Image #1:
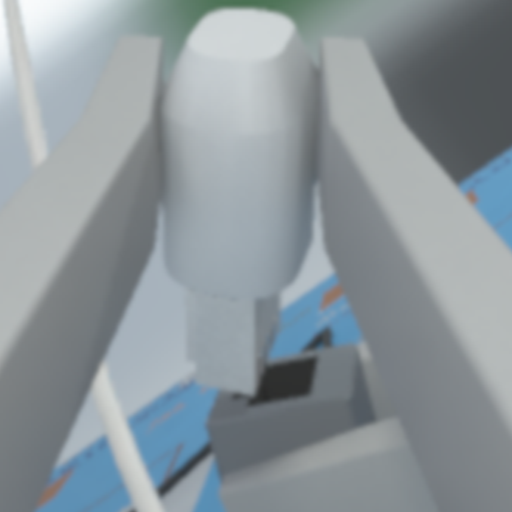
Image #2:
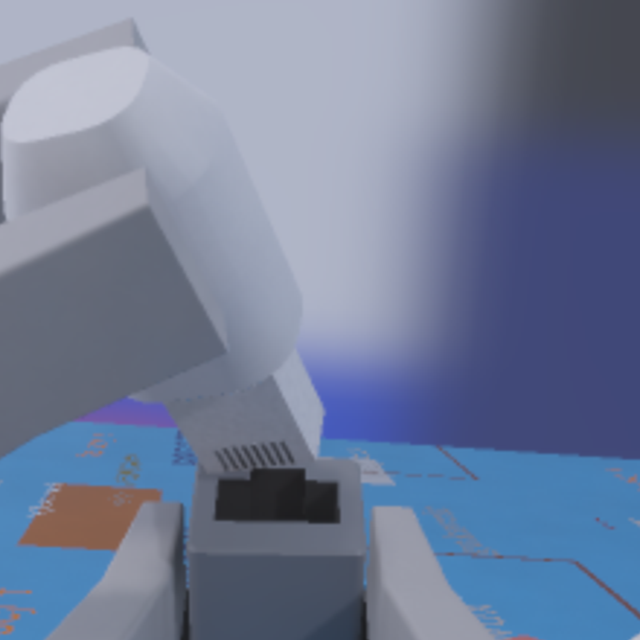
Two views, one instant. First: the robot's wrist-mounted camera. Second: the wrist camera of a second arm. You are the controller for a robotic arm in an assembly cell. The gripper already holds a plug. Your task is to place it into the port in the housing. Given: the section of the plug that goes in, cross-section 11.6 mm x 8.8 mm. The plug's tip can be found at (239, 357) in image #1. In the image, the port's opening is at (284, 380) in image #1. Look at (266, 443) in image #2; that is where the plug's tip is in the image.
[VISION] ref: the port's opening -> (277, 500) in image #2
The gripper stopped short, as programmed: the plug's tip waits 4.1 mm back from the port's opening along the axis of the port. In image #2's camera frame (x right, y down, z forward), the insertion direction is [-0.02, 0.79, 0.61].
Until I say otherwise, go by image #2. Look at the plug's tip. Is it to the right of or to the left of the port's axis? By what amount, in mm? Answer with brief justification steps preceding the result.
Leading end at (266, 443), port at (277, 500)
Gap along the axis ≈ 4.1 mm
Pushed straight in, it lands at (266, 477)
Its miss has a component of 11.6 px to the left
Scale that way ≈ 9.86 px/mm
Offset = 11.6 / 9.86 = 1.2 mm
Answer: left, 1.2 mm
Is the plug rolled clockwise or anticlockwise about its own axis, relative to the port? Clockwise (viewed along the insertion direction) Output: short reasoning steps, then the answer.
Across its leading end, its midline runs from (214, 449) to (321, 437)
Matched to the port, that would run from (213, 457) to (321, 429)
So it's rolled about 10° clockwise
Answer: clockwise
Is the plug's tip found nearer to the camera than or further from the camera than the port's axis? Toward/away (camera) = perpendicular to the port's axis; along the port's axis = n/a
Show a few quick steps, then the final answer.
Image #2: leading end at (266, 443), port at (277, 500)
Image #1: leading end at (239, 357), port at (284, 380)
Let g be the gap along the axis, d the offset away from image #2's camera, and s the offset to the right in image #2
s ≈ -1.2 mm
In image #2 it looks 5.7 mm out along the axis: 0.82 g + 0.58 d = 5.7
In image #1 it looks -4.3 mm across the axis (right is positive): -0.98 d + 0.19 s = -4.3
Solving: g = 4.0 mm, d = 4.2 mm
Answer: further
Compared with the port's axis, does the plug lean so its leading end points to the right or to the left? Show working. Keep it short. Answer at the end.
Leading end at (266, 443)
30 mm back along its center line: (138, 211)
If it were straight, that would be at (270, 139)
The difference has a component of 126.7 px to the left
At about 12.25 px/mm, that's 126.7 / 12.25 = 10.3 mm
Its tail end leans asin(10.3 / 30) = 20° that way, so its leading end points to the right
Answer: right
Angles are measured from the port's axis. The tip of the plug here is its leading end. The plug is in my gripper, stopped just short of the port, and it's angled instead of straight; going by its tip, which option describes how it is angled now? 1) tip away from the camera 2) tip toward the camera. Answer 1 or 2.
1
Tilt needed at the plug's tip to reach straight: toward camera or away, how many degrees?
Toward, 17°
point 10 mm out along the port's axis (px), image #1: (263, 297)
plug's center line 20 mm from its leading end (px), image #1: (240, 211)
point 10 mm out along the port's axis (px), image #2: (279, 413)
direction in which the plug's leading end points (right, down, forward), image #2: [0.32, 0.54, 0.78]
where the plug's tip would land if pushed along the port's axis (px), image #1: (247, 390)
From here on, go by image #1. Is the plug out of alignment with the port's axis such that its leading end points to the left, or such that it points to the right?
left
